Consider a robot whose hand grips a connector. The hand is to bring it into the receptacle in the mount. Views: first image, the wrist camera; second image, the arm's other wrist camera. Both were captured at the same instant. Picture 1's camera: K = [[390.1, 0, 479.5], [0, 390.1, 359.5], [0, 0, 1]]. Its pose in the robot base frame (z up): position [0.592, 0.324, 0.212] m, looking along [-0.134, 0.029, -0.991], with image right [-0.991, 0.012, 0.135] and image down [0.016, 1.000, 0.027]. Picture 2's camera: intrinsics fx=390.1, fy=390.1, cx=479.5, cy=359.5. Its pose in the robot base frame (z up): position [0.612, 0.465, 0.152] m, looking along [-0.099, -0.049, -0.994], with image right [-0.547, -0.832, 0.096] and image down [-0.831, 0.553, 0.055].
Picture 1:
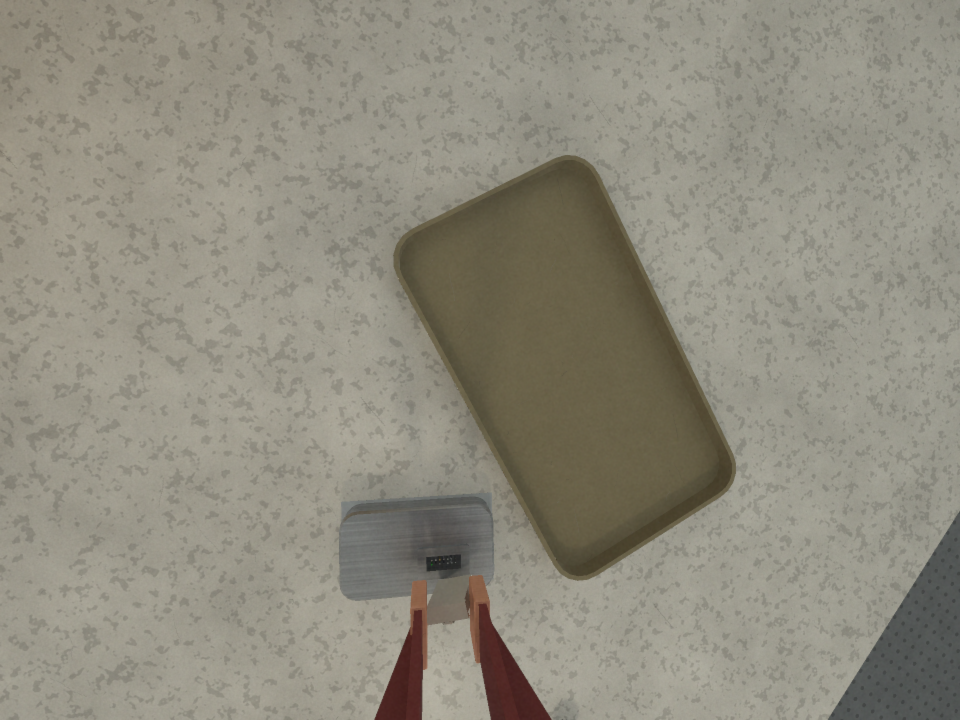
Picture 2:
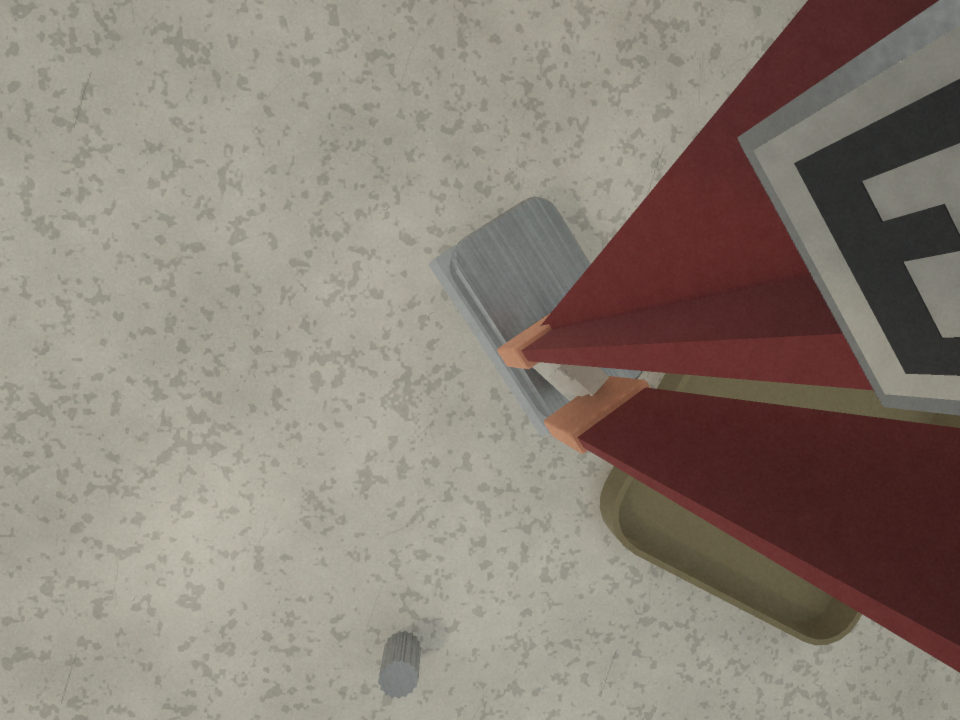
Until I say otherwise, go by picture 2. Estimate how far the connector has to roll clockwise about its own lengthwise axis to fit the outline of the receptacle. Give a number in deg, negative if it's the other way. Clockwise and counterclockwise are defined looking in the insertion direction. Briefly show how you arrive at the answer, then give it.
Across its leading end, its midline runs from x=538, y=360 to x=575, y=394
Matched to the receptacle, that would run from x=542, y=356 to x=572, y=397
So it's rolled about 12° counterclockwise
=> +12

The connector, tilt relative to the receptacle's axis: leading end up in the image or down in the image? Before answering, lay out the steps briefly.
Leading end at x=556, y=377
20 mm back along its center line: x=571, y=366
If it were straight, that would be at x=581, y=381
The difference has a component of 13.9 px up in the image
At about 3.45 px/mm, that's 13.9 / 3.45 = 4.0 mm
Its tail end leans asin(4.0 / 20) = 12° that way, so its leading end points down in the image
=> down

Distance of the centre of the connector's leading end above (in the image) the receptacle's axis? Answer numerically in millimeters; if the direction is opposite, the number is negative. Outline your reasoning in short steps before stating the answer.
Leading end at x=556, y=377, receptacle at x=561, y=349
Gap along the axis ≈ 4.9 mm
Pushed straight in, it lands at x=552, y=376
Its miss has a component of 27.3 px down in the image
Scale that way ≈ 2.83 px/mm
Offset = 27.3 / 2.83 = 9.6 mm
=> -9.6

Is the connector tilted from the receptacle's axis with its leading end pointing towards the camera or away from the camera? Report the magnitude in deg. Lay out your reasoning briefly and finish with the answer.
Leading end at x=556, y=377
20 mm back along its center line: x=571, y=366
If it were straight, that would be at x=581, y=381
The difference has a component of 9.7 px towards the camera
At about 3.27 px/mm, that's 9.7 / 3.27 = 3.0 mm
Its tail end leans asin(3.0 / 20) = 9° that way, so its leading end points away from the camera
=> away, 9°

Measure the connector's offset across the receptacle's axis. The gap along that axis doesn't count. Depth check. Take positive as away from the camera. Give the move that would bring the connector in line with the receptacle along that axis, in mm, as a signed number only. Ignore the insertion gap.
+3.0

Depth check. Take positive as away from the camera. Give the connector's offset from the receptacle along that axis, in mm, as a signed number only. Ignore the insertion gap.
-3.0

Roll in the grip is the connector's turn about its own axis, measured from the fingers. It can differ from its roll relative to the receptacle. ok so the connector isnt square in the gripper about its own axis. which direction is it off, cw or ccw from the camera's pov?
ccw
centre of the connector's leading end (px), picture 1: x=456, y=583
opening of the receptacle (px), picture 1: x=443, y=562
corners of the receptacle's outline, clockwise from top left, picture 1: x=426, y=557, x=461, y=554, x=461, y=568, x=426, y=571
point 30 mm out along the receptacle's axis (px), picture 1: x=446, y=595
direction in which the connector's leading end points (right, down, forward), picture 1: [0.12, 0.05, 0.99]
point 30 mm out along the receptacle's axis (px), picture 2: x=601, y=348
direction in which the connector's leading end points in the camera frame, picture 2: [-0.02, 0.20, 0.98]
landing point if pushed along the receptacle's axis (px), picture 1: x=455, y=578
